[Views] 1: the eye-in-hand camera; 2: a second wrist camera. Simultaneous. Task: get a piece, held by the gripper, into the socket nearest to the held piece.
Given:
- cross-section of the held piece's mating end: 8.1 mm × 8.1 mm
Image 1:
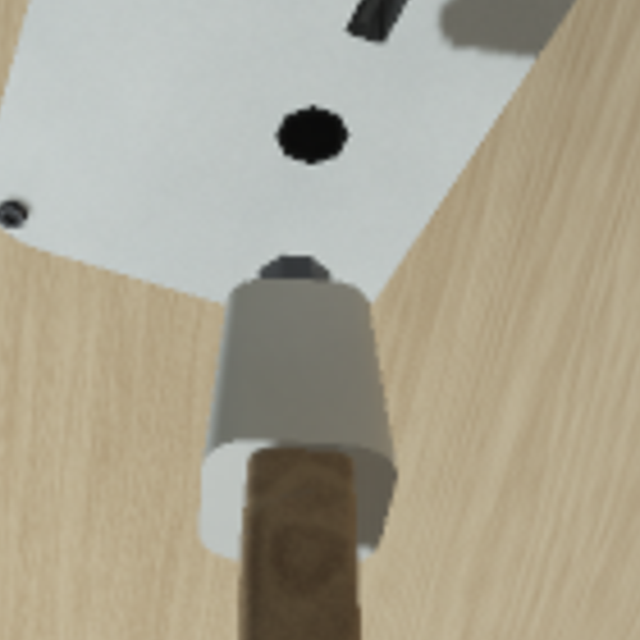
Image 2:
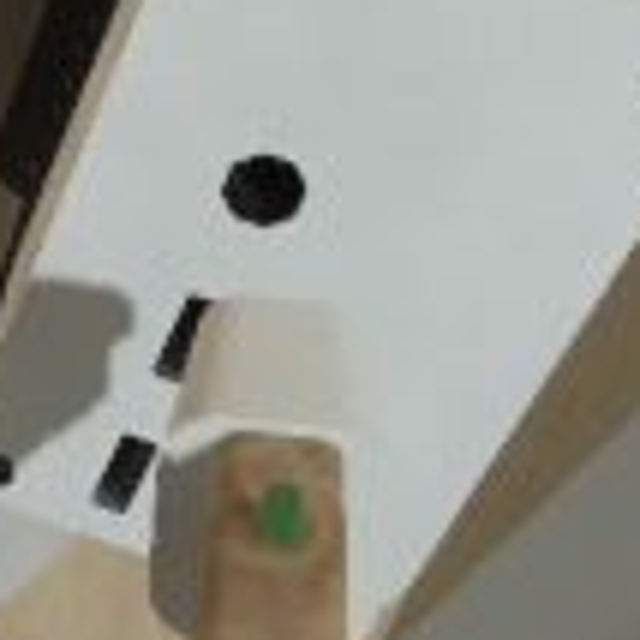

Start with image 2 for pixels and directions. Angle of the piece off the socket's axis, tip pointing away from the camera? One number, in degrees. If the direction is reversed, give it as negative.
3
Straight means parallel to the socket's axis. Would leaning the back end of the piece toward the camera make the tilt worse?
Yes
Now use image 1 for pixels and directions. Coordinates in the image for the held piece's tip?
[293, 278]
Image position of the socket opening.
[312, 136]
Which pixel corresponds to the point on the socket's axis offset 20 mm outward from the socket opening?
[310, 239]
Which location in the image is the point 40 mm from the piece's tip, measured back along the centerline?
[294, 596]
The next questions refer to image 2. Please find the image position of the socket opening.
[264, 190]
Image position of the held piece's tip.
[279, 337]
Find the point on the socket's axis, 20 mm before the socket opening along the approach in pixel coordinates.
[261, 289]
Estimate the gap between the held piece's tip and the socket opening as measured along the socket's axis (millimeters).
27 mm
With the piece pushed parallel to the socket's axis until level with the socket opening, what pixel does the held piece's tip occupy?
[280, 196]
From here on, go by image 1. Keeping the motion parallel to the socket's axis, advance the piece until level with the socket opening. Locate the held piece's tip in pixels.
[298, 131]
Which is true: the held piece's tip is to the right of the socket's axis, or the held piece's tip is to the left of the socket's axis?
Left
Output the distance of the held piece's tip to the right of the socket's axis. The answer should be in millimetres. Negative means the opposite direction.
-2
